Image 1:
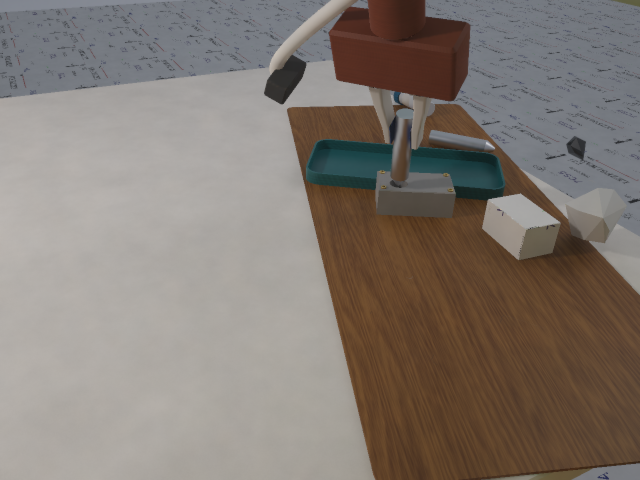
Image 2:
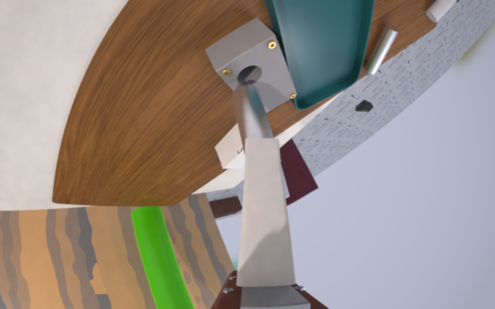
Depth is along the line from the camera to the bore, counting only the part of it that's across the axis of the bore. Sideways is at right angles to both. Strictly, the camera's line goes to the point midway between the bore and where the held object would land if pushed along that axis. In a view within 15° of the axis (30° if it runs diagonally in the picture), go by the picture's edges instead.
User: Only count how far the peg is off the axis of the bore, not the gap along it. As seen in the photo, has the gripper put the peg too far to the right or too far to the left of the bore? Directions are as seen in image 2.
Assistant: It has put it too far to the left.
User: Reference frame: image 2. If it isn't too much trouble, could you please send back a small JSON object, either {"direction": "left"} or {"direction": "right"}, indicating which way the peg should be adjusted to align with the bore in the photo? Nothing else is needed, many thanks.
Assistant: {"direction": "right"}
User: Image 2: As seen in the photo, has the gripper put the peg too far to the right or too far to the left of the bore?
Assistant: It has put it too far to the left.
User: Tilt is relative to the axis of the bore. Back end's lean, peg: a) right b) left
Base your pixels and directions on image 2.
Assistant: b
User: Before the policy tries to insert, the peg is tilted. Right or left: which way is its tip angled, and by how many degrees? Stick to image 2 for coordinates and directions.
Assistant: Right, 11 degrees
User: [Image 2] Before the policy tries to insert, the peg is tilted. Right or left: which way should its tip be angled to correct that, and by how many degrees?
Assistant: Left, 11 degrees
